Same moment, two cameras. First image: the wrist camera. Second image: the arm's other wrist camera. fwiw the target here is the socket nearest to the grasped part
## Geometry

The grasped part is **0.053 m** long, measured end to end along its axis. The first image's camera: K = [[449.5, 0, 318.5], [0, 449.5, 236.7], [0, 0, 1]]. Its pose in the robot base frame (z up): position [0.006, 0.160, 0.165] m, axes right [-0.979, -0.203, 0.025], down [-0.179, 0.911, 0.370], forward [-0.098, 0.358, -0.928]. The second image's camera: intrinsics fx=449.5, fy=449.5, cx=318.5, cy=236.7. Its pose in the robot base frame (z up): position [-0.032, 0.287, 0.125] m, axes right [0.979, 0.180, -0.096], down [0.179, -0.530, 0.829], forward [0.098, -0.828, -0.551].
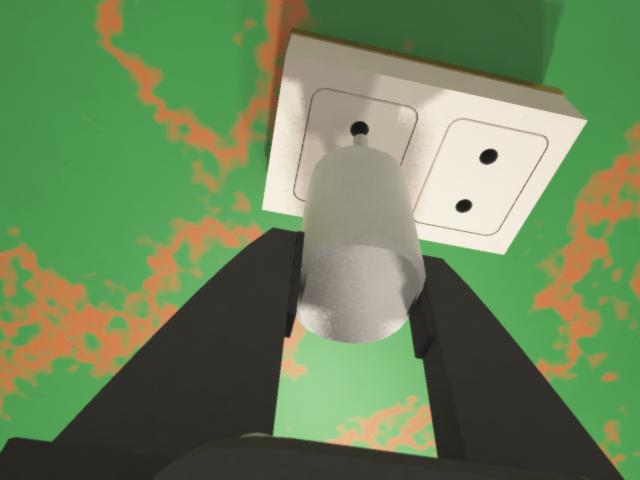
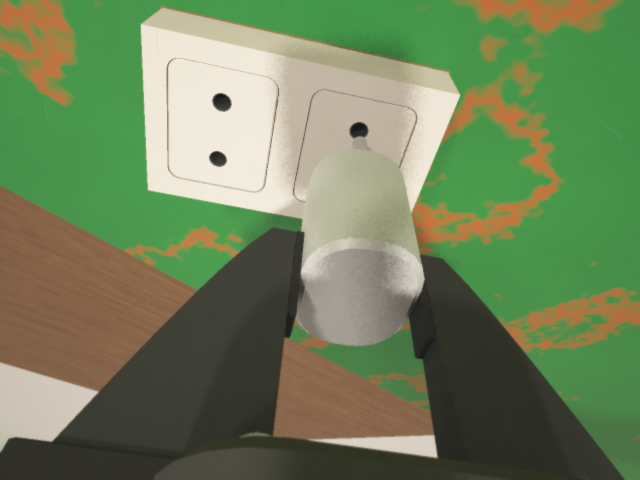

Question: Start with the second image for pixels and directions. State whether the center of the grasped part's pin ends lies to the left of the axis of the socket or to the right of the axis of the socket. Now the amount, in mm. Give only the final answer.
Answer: 0 mm
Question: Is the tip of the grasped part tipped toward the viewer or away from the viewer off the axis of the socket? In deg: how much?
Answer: 0 degrees
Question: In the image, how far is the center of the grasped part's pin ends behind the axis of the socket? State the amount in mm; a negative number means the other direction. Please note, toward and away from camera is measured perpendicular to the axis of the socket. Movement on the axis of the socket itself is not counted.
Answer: 0
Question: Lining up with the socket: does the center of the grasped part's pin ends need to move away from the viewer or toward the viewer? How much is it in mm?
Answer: 0 mm
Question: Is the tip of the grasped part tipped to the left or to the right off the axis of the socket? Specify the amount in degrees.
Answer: 0 degrees
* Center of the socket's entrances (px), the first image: (351, 157)
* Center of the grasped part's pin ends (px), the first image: (352, 168)
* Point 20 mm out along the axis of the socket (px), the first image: (353, 192)
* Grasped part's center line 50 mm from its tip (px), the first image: (356, 287)
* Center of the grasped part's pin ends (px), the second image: (351, 170)
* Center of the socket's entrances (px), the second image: (351, 158)
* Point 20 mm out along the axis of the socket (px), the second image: (352, 193)
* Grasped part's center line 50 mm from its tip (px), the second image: (355, 290)
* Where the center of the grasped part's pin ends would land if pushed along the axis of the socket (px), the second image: (351, 159)
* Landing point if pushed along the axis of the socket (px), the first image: (351, 156)
